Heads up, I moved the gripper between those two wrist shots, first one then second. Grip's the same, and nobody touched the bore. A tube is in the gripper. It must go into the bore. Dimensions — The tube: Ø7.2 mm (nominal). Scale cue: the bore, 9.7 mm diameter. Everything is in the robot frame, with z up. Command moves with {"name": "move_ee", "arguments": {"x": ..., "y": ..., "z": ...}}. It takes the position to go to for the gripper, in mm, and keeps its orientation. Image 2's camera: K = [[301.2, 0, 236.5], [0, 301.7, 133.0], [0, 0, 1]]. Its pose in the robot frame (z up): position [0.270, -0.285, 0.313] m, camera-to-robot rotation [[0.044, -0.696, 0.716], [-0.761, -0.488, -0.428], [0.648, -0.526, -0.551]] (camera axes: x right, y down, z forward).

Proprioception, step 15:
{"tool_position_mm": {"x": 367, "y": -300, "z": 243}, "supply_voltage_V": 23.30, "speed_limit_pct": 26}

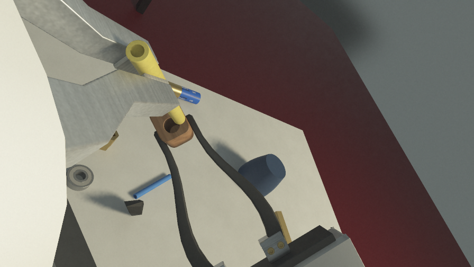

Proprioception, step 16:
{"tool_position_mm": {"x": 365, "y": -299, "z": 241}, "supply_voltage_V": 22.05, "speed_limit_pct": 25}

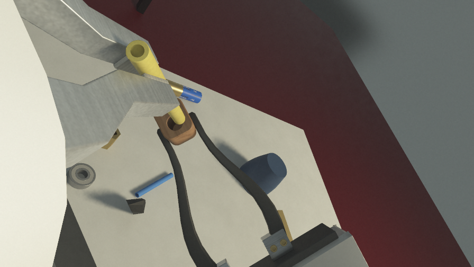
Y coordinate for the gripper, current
-299 mm

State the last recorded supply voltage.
22.05 V

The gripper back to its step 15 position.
{"name": "move_ee", "arguments": {"x": 367, "y": -300, "z": 243}}
